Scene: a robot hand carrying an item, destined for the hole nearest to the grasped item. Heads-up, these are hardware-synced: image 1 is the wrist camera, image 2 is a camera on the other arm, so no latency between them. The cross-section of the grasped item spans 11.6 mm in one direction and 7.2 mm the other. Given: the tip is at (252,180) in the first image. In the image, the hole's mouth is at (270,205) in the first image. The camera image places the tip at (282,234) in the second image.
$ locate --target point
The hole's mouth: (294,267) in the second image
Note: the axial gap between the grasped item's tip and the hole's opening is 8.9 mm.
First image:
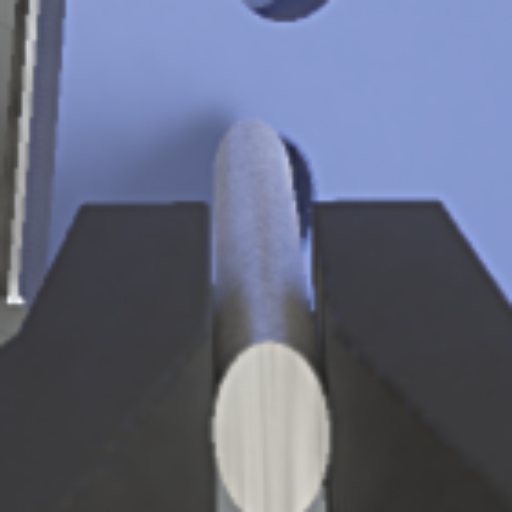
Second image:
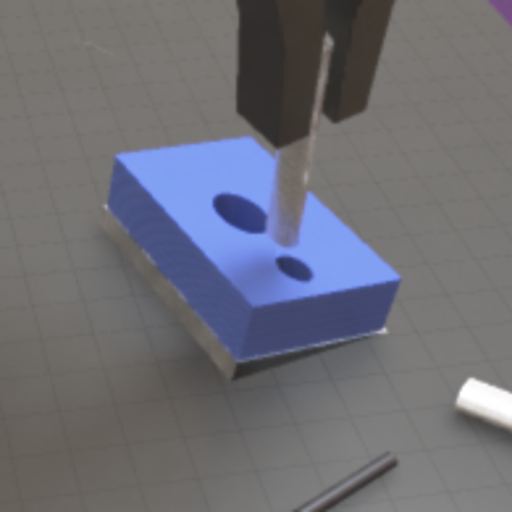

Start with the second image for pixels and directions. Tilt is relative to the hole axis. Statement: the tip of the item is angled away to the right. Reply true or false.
true
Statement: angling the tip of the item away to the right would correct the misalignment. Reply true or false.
false
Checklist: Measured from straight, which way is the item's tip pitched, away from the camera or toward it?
The tip is pitched 13° away from the camera.
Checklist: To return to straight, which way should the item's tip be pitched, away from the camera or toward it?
The tip should be pitched 13° toward the camera.
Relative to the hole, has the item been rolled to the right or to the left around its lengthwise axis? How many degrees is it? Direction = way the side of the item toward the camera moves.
6° right
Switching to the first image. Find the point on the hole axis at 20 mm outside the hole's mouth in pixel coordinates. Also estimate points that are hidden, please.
(329,245)
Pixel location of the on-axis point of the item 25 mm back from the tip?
(258,261)
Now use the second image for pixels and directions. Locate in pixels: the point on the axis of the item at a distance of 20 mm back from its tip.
(291,176)
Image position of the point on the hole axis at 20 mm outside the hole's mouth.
(314,203)
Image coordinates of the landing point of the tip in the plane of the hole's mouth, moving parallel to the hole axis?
(274,262)
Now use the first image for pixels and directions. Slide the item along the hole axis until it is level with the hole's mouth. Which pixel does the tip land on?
(229,165)
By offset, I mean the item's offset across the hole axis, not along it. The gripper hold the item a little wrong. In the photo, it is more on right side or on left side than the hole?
Left side
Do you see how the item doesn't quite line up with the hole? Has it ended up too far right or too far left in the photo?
It's ended up too far left.
